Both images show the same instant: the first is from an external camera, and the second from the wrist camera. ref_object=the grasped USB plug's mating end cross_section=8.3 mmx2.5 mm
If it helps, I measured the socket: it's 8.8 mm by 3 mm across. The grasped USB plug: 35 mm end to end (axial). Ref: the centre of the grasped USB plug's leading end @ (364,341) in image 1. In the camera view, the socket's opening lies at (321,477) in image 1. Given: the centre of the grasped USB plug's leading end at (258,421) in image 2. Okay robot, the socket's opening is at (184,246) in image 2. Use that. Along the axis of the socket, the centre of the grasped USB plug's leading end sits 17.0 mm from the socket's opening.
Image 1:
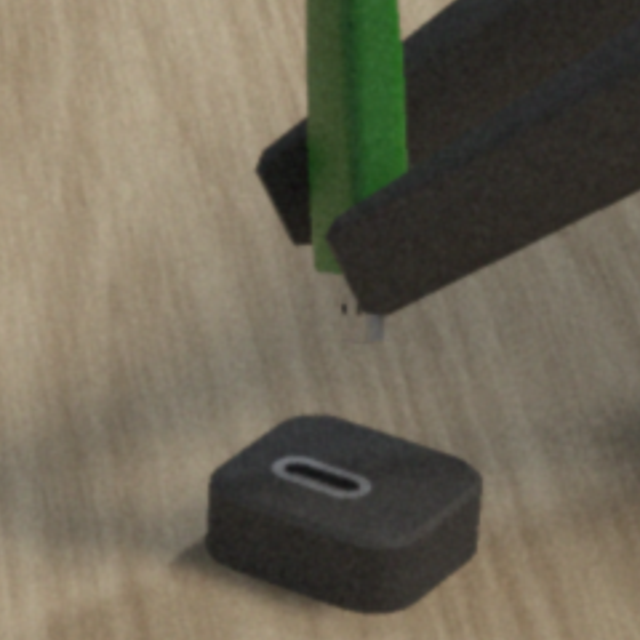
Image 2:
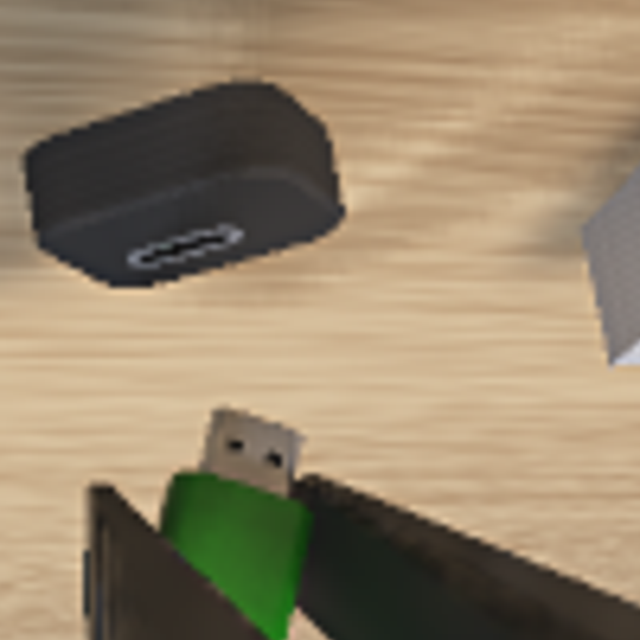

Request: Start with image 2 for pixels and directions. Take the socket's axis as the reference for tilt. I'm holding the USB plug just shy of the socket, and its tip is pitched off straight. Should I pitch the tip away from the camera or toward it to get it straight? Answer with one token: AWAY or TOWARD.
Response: TOWARD
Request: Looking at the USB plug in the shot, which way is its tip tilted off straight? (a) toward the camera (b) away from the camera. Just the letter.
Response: b
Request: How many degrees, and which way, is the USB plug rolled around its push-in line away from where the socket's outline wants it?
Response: 36° clockwise.
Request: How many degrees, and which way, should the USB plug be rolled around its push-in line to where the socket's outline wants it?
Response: 36° counterclockwise.
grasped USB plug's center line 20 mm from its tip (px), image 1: (356,141)
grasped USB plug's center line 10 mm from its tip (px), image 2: (233,529)
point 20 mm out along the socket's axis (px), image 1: (333,304)
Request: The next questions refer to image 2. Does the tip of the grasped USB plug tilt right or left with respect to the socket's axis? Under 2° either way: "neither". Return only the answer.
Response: right
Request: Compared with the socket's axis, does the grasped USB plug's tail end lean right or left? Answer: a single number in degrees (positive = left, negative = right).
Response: 21
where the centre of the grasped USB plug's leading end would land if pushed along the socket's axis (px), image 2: (225,235)
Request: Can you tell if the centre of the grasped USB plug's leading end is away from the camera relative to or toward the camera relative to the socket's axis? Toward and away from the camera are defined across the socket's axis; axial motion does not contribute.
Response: toward
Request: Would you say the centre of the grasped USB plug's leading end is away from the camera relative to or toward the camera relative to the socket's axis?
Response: toward
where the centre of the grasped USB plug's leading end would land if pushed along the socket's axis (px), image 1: (354,488)
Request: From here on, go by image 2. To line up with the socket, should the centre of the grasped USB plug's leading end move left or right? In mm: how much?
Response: left, 3.7 mm
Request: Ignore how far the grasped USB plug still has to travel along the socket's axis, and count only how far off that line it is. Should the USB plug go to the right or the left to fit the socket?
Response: It should go to the left.
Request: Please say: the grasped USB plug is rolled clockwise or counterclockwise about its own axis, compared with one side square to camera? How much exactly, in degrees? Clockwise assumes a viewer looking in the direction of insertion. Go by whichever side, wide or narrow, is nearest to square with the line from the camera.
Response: Unclear from this view: probably between 24° clockwise and 7° counterclockwise. A closer look or another angle would help.
